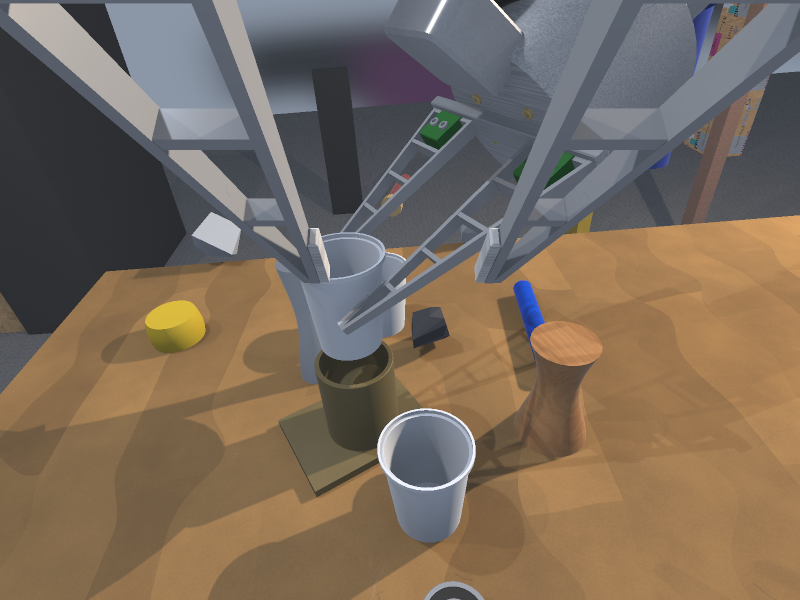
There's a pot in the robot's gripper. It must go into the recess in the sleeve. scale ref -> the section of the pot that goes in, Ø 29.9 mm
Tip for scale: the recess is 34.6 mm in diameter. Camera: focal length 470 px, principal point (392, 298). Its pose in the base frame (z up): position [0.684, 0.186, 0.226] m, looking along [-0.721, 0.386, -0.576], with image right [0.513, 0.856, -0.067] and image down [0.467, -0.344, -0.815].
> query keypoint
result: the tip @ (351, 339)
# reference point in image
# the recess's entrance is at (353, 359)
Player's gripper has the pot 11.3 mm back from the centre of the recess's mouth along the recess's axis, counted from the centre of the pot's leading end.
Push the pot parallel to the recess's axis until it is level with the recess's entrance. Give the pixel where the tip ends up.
(354, 356)
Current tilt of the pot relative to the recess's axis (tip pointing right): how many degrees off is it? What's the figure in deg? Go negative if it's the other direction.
0
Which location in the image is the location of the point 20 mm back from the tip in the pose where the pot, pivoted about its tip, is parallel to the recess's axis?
(346, 306)
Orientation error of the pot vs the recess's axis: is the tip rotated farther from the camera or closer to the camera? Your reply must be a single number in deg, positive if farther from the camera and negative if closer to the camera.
0
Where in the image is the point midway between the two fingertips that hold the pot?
(324, 305)
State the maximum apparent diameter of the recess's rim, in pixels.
70
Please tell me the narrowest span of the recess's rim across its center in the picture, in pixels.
47
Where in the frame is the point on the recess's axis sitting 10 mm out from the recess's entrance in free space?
(351, 343)
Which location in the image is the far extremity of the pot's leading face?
(348, 321)
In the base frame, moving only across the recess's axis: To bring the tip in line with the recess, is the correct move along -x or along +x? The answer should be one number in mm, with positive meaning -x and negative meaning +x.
-1
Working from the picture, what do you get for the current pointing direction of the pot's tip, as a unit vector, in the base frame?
[0.00, 0.00, -1.00]
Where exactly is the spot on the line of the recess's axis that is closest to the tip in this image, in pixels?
(351, 341)
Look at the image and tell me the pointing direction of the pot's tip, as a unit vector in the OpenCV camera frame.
[0.07, 0.82, 0.57]
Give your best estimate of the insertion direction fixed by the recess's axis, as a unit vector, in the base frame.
[0.00, 0.00, -1.00]
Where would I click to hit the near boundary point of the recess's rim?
(357, 384)
